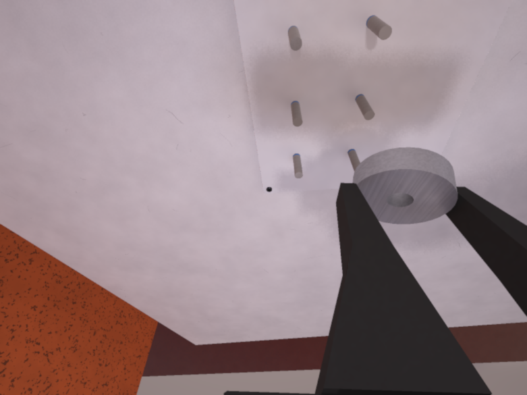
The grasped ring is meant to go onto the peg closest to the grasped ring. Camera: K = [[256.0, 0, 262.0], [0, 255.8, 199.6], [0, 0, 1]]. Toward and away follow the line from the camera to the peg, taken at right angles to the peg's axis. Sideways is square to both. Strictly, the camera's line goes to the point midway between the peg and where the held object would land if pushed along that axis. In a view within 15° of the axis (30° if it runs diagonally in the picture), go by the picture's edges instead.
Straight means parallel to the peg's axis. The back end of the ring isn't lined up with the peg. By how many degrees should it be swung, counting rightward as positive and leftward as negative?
+19°
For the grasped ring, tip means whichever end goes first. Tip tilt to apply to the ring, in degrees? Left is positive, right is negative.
+19°
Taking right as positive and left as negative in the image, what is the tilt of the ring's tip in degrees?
19°
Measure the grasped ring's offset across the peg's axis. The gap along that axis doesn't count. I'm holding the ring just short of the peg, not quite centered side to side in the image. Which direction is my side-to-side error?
Leftward.
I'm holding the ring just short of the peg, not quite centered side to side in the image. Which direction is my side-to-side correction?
Rightward.
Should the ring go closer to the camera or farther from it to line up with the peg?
Closer
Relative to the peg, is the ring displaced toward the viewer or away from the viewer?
Away from the viewer
